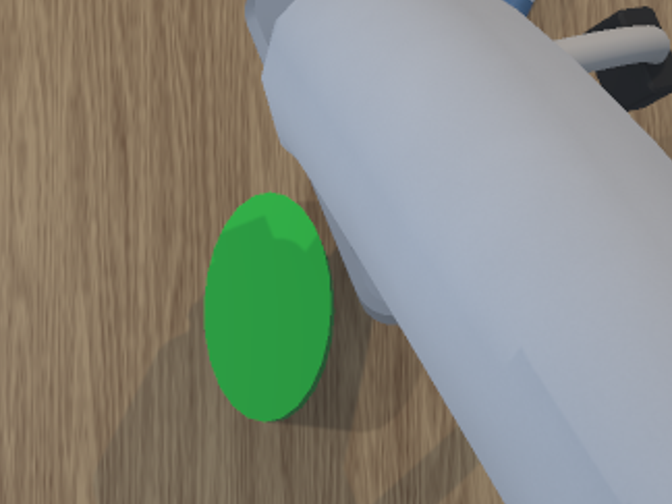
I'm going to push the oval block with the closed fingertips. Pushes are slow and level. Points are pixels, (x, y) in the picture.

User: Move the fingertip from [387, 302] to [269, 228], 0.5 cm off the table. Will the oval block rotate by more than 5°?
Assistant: Yes
